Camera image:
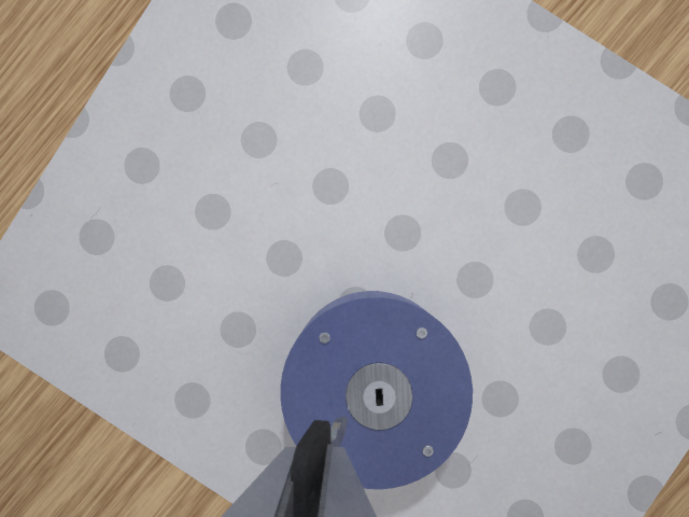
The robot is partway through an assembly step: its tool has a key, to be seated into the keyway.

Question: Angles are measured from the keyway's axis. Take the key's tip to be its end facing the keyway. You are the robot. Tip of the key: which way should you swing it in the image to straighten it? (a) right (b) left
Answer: b
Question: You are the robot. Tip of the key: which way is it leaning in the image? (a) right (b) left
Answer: a
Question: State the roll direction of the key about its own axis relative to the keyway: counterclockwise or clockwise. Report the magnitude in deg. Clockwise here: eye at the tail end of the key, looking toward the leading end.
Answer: 2.7° clockwise
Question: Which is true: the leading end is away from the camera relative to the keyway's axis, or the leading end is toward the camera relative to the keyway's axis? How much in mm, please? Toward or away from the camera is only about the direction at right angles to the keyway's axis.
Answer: 0.3 mm away
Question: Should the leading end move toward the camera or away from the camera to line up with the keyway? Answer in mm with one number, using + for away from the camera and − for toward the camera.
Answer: -0.3
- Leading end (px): (343, 419)
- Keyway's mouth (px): (379, 397)
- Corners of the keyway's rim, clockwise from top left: (375, 388), (382, 388), (383, 405), (376, 405)
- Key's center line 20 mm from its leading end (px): (328, 448)
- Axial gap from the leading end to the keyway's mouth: 18.3 mm
